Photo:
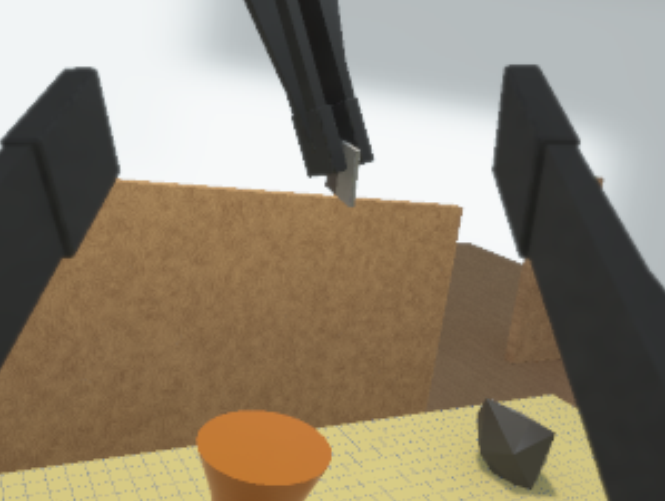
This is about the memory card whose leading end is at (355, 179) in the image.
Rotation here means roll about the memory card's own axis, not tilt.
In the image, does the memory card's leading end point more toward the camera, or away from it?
toward
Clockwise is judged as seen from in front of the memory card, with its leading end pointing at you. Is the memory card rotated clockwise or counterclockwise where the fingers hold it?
clockwise
